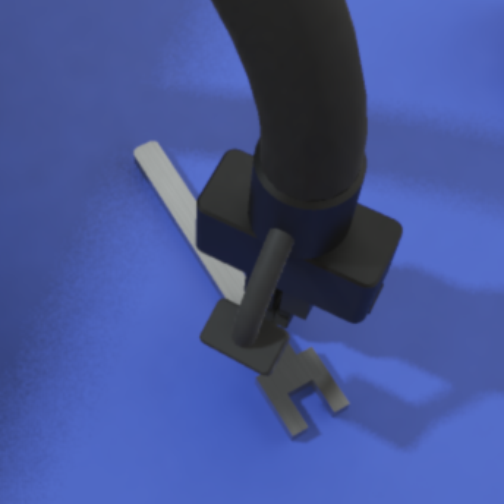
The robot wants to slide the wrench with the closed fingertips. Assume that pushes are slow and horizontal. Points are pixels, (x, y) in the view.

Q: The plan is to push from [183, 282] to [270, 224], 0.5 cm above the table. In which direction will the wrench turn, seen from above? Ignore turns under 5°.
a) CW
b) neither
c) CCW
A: a
